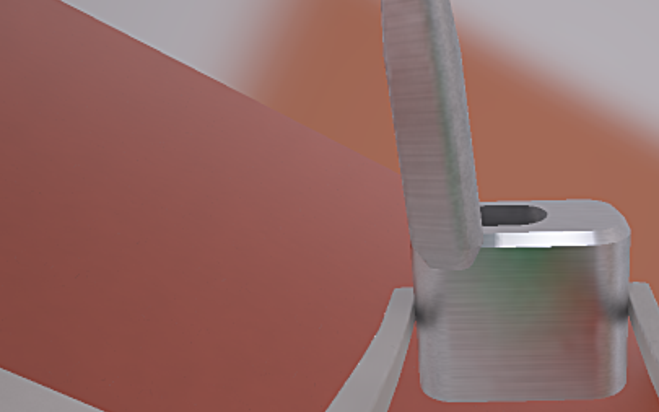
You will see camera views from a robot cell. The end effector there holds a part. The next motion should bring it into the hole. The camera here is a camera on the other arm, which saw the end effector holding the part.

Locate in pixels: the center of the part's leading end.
(450, 265)
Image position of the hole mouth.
(499, 215)
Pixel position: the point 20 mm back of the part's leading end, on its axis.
(434, 149)
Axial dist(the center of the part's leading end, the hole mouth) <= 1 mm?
Yes
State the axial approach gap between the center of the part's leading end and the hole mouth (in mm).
0.6
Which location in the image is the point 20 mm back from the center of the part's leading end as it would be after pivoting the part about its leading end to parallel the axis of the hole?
(443, 149)
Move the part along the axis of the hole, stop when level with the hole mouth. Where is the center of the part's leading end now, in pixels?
(450, 268)
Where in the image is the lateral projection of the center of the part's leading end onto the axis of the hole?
(499, 212)
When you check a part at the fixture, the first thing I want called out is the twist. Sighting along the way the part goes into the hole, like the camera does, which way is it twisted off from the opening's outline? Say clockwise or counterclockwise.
clockwise
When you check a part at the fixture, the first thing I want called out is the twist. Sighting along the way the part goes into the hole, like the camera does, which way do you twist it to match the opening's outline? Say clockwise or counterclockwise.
counterclockwise
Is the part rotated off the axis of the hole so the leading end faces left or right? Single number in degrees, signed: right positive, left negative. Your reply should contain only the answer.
4.5
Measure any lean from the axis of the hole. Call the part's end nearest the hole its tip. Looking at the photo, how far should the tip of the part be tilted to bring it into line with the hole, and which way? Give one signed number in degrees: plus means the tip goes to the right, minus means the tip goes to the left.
-4.5°
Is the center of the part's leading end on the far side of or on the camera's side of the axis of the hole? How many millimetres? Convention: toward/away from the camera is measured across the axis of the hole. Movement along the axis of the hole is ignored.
27.5 mm to the camera's side
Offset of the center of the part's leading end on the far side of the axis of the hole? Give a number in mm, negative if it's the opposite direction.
-27.5
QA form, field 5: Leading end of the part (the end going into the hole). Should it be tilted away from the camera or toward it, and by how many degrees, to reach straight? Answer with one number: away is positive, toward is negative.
4.1°
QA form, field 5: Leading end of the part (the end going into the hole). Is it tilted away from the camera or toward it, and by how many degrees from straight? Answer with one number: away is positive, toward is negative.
-4.1°
